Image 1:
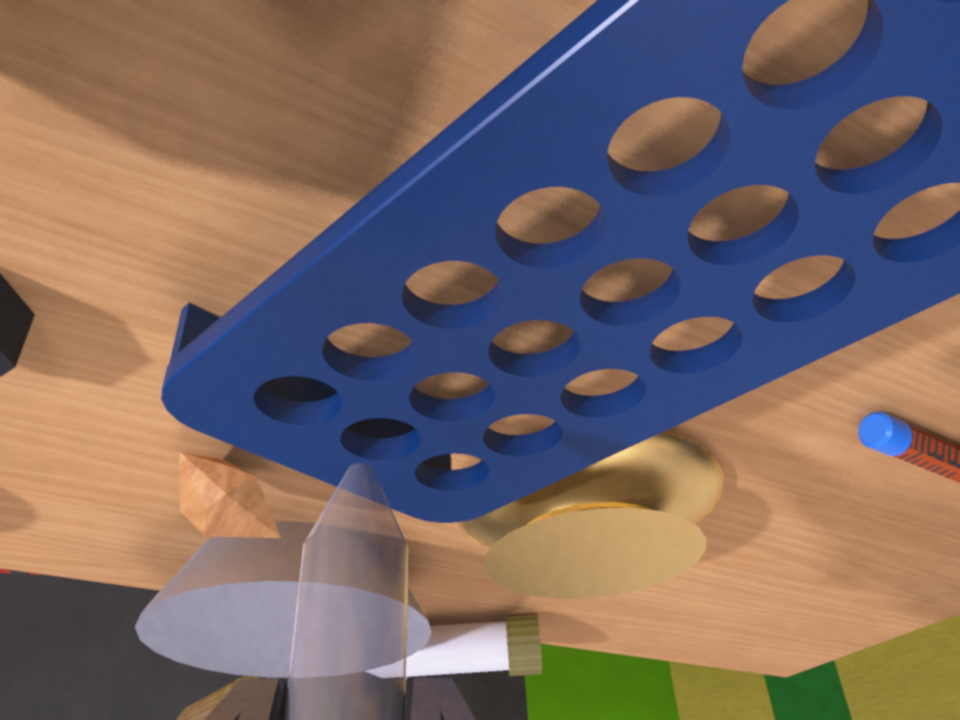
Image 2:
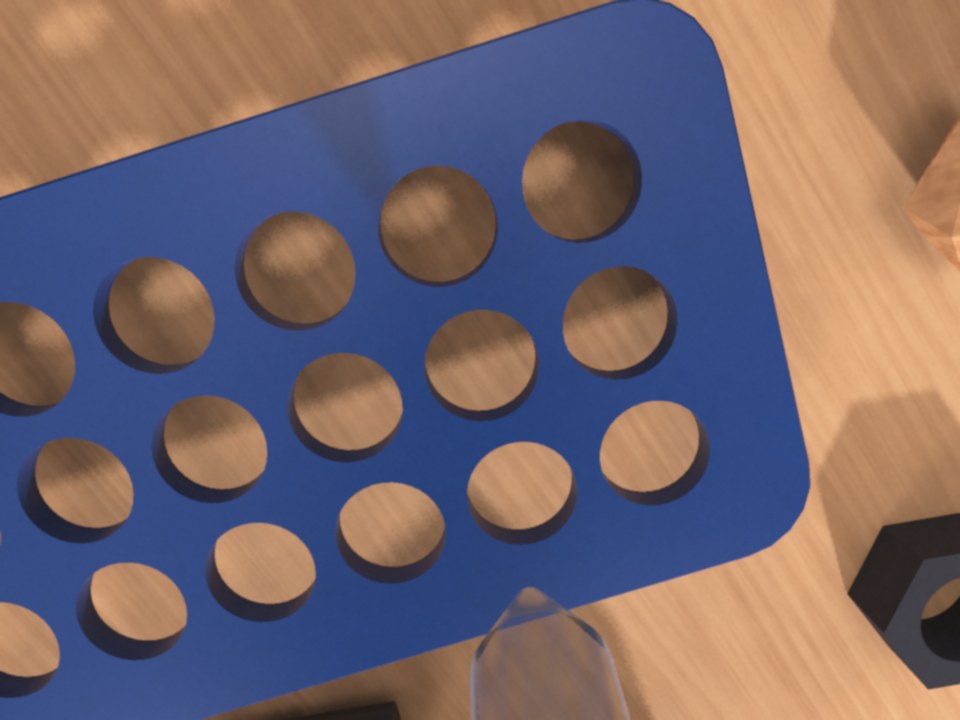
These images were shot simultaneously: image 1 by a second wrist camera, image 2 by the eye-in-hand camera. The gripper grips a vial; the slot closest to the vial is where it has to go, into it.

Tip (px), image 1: [361, 469]
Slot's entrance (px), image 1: [369, 353]
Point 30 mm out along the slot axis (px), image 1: [362, 510]
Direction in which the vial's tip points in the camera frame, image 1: [-0.04, -0.77, 0.64]
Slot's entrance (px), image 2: [522, 494]
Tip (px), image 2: [530, 601]
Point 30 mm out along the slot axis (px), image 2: [547, 601]
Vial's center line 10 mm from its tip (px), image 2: [538, 654]
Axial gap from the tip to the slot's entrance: 24.8 mm
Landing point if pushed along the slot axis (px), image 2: [512, 512]
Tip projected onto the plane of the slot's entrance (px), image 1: [366, 341]
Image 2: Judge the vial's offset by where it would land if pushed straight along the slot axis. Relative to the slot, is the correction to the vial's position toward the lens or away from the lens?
Toward the lens
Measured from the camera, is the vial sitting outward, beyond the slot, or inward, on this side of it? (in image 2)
Outward
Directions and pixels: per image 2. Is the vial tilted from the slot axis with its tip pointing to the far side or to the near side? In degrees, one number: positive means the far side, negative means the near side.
-2
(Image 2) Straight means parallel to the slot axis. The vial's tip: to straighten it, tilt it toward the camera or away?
Away, by 2°.
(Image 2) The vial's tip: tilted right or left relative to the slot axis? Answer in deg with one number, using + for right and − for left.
1
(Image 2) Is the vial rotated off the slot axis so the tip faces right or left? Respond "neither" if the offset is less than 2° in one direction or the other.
neither
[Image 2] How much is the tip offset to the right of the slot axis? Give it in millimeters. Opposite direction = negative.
-1.9
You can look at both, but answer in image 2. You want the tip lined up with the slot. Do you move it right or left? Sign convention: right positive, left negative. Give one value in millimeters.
1.9
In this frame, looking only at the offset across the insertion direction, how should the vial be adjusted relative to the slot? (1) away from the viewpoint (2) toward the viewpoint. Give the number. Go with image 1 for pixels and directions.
1
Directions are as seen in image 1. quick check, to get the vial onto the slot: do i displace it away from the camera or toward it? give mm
away from the camera, 3.2 mm
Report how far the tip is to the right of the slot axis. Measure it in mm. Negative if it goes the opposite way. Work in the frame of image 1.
-0.5
